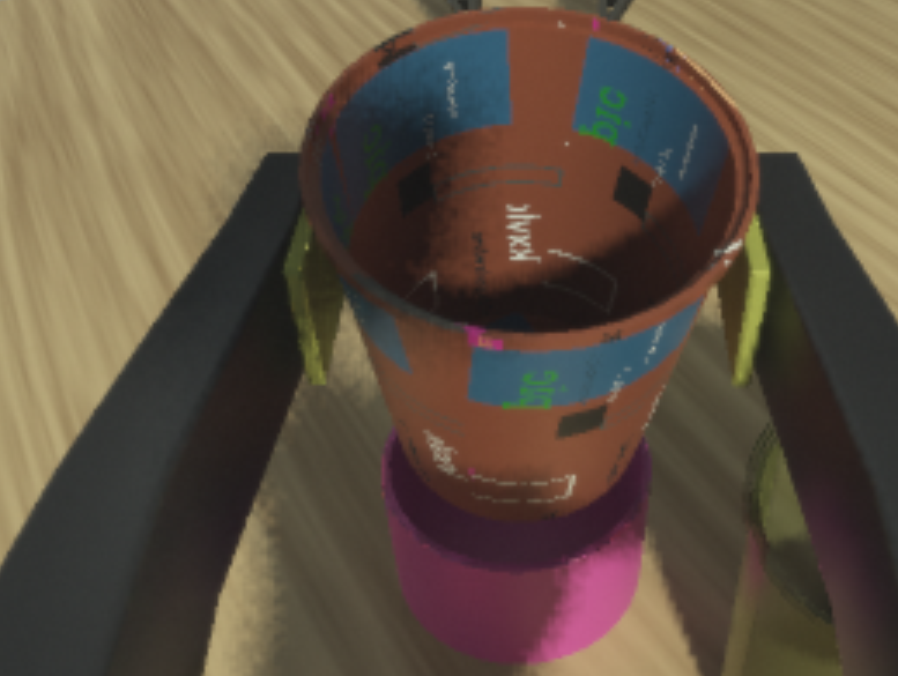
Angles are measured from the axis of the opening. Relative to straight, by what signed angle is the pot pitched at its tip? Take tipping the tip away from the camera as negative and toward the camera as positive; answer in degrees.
-12.7°
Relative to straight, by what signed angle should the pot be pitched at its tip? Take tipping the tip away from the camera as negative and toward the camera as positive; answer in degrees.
+12.7°
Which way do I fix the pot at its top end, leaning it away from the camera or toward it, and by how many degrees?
Away from the camera, 12.7°
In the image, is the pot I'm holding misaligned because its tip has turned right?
No
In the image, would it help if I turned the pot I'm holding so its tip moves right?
Yes
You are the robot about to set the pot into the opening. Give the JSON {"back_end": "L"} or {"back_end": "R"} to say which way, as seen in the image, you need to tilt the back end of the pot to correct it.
{"back_end": "L"}
